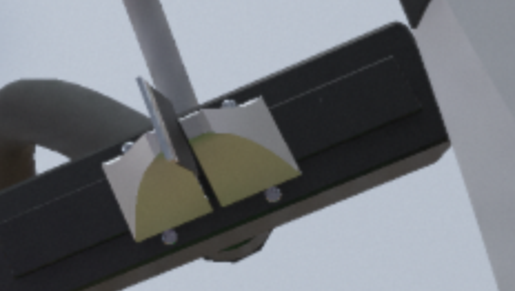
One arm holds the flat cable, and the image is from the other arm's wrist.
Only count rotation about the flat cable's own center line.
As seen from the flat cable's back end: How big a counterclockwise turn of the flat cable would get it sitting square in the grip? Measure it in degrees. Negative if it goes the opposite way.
-4.7

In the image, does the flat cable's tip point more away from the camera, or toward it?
toward
